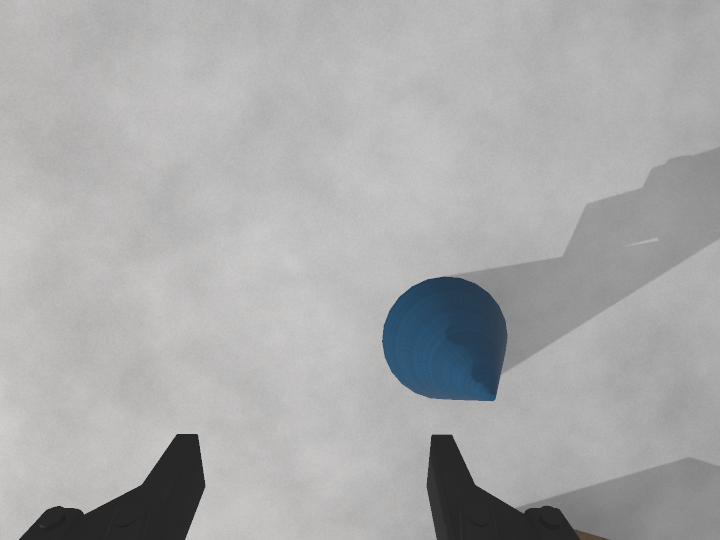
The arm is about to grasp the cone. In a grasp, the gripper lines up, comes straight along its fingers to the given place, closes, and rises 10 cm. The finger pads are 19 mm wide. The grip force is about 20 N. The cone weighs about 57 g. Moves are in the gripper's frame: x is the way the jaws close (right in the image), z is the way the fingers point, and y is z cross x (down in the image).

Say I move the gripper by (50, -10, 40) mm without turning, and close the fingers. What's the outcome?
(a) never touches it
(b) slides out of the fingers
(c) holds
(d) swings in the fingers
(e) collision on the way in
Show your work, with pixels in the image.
Open fingertips: (377, 351) and (552, 352)
Their height above the table: 48 mm
Way in: clear.
The fingers overlap it by 22 mm from their tips.
Width at the pads: 20 mm
Once gripped, the pads press on it about 25° from head-on.
Weight: about 57 g
Center of mass: (453, 350)
The pads can hold that.
Answer: c
